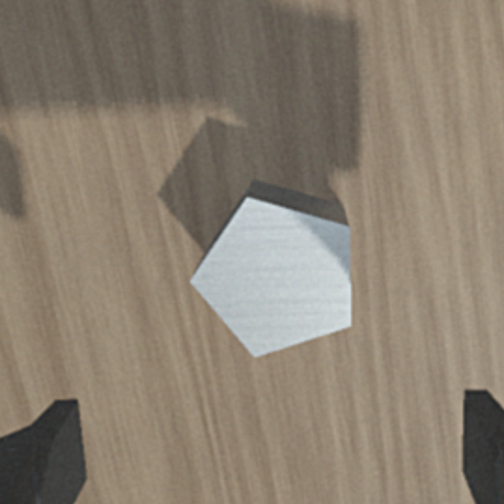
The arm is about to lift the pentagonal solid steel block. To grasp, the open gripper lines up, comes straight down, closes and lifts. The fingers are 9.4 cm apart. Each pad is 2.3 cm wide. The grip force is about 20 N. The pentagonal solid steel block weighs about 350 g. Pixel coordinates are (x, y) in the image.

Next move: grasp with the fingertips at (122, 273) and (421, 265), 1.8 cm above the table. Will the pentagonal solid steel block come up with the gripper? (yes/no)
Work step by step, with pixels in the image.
Way in: clear.
The fingers overlap it by 0.8 cm from their tips.
Width at the pads: 4.7 cm
Once gripped, the pads press on it head-on.
Weight: about 350 g
Center of mass: (279, 263), 0.1 cm horizontally from the middle of where it's gripped
The pads can hold that.
Answer: yes
